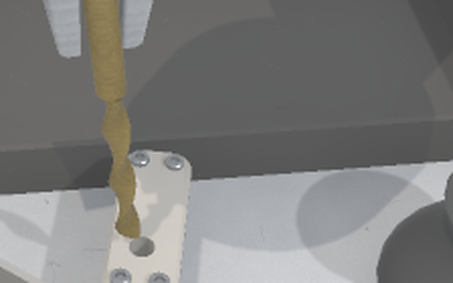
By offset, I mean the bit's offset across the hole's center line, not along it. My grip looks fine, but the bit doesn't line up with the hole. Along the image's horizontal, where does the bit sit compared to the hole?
To the left of it.
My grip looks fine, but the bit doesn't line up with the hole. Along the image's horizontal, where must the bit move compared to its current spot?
To the right of it.
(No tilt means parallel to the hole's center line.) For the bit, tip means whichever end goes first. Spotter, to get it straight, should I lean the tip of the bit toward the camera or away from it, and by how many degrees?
Toward the camera, 2°
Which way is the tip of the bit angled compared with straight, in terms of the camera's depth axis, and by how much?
Away from the camera, 2°
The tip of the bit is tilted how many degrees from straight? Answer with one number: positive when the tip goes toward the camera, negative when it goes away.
-2°
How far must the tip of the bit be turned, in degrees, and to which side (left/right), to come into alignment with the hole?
5 degrees, left
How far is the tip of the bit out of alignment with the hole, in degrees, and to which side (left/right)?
5 degrees, right
